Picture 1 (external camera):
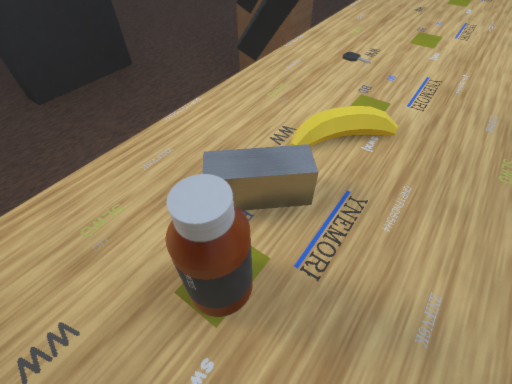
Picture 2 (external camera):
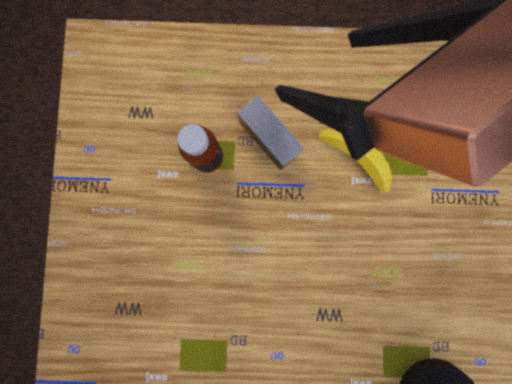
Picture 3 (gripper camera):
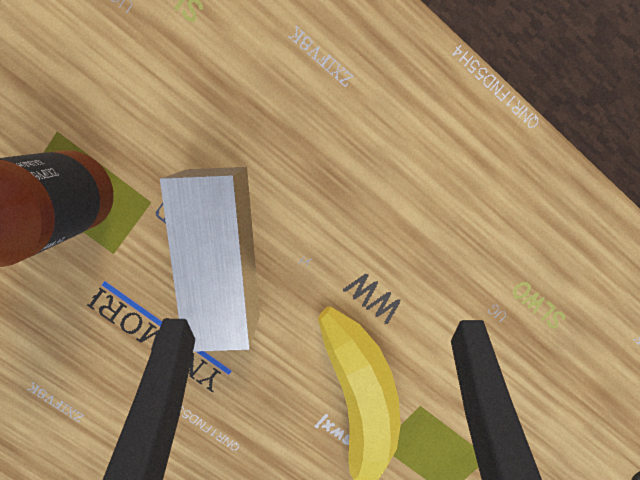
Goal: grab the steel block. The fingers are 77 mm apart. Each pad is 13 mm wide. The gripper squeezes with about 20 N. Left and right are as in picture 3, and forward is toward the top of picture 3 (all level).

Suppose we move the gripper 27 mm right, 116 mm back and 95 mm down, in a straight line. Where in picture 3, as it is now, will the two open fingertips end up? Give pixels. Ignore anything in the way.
(302, 442) and (438, 443)

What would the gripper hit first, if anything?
Nothing
